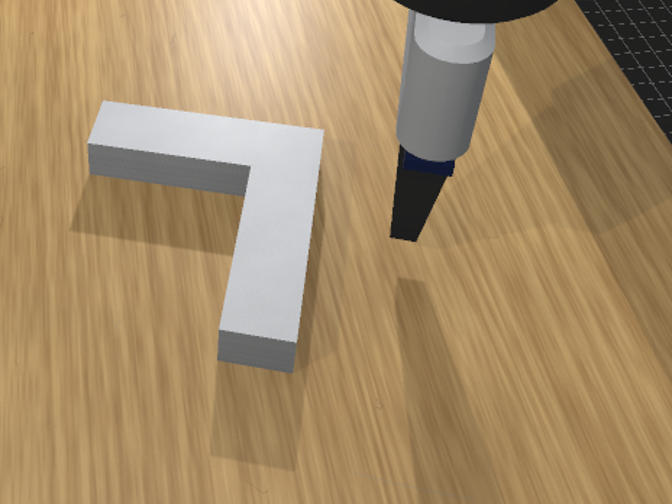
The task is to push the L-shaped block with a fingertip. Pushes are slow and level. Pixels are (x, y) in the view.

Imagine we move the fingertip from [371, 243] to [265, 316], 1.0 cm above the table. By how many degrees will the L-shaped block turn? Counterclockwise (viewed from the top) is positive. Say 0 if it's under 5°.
-14
